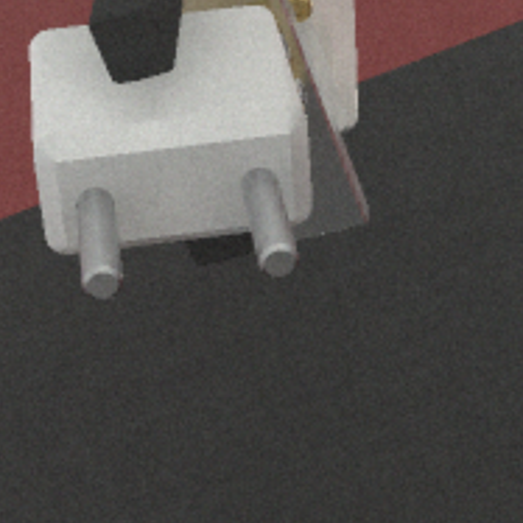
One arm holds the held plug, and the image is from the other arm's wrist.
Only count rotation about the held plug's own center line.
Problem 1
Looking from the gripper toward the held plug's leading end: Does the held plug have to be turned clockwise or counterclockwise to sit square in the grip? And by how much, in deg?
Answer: 15° clockwise
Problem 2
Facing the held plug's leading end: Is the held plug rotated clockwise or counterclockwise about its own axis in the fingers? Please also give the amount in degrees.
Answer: 15° clockwise
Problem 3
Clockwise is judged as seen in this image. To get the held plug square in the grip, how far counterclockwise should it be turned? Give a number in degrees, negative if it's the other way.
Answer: 15
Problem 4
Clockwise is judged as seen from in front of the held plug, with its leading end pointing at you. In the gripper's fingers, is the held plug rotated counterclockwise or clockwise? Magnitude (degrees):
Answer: 15° clockwise
